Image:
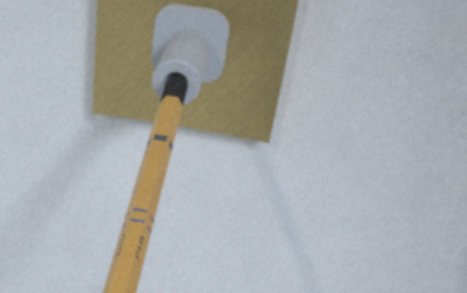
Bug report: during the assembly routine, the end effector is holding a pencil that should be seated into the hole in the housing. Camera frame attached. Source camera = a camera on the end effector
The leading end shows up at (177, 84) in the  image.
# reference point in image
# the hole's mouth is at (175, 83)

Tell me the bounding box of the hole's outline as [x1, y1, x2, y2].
[164, 72, 187, 93]

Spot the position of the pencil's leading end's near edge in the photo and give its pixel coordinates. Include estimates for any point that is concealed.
(179, 77)

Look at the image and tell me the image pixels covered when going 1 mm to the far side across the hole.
2.4

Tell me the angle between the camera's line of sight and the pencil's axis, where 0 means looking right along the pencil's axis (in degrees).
30

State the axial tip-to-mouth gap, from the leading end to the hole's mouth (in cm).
0.46

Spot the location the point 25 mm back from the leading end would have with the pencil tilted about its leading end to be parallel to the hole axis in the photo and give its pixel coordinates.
(166, 111)

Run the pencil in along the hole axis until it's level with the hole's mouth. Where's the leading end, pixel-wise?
(178, 80)

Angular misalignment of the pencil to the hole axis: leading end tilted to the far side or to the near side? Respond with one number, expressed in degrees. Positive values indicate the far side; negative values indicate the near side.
-7

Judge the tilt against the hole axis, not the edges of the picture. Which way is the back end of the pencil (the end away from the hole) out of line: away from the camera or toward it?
Away from the camera

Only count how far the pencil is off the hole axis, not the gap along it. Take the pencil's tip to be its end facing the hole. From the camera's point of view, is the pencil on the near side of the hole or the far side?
The near side.

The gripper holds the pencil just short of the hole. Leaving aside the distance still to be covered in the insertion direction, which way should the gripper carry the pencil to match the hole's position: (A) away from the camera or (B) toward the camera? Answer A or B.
A

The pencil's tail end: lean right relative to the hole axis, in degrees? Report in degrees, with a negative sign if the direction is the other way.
3

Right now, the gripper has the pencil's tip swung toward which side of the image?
Left
